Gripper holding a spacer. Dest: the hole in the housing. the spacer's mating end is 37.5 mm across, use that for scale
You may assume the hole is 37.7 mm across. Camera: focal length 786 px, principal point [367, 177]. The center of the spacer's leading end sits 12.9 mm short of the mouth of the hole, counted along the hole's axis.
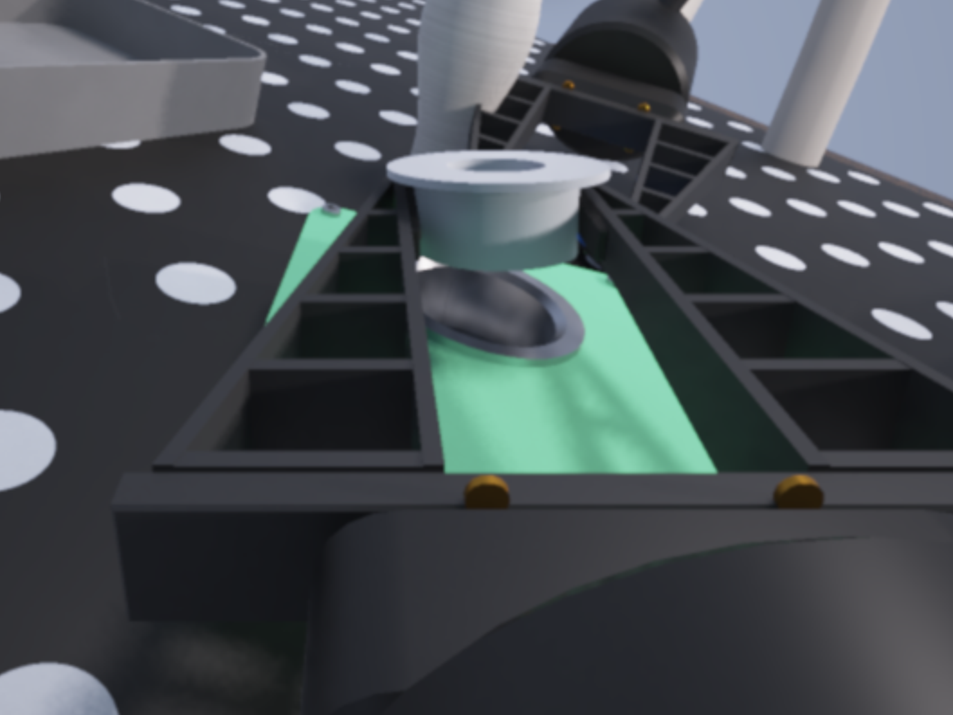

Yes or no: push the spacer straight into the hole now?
No. Tilt the spacer's tail end 16.6° right and 6.5° to the near side, pivoting on its lower end. Shift the spacer 0.6 mm right. Then slide it straight in.
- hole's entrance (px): [482, 297]
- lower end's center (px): [495, 249]
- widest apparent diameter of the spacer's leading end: 161 px
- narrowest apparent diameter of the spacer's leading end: 40 px
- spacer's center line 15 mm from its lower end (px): [495, 186]
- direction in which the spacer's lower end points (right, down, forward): [0.02, 0.99, 0.16]
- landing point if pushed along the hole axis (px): [480, 296]
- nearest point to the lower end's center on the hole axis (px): [497, 250]
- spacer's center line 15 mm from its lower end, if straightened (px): [513, 191]
